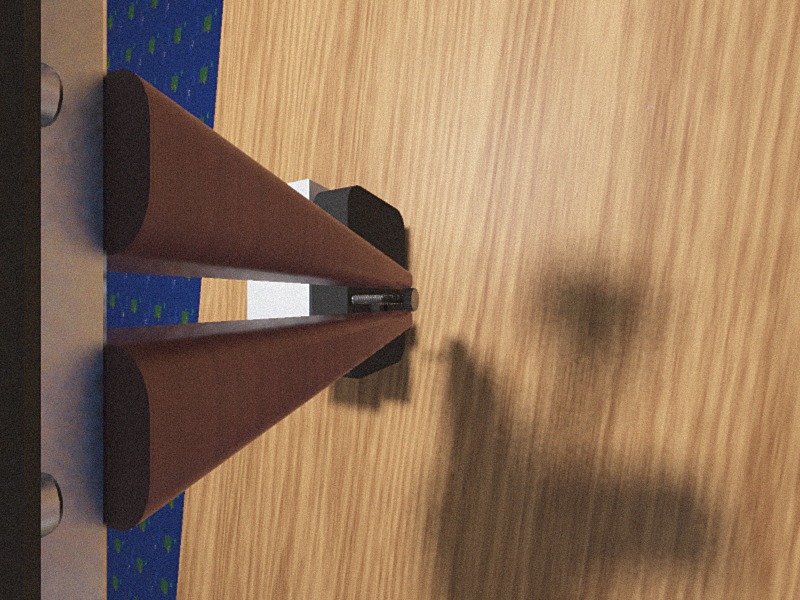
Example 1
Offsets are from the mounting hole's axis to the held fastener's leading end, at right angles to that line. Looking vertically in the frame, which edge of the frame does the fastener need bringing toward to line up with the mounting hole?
The bottom edge
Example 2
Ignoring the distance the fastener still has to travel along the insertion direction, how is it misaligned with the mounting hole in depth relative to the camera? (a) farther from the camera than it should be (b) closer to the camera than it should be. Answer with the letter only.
b
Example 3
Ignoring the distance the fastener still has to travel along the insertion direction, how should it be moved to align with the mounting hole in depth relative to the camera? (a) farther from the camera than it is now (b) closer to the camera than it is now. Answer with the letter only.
a
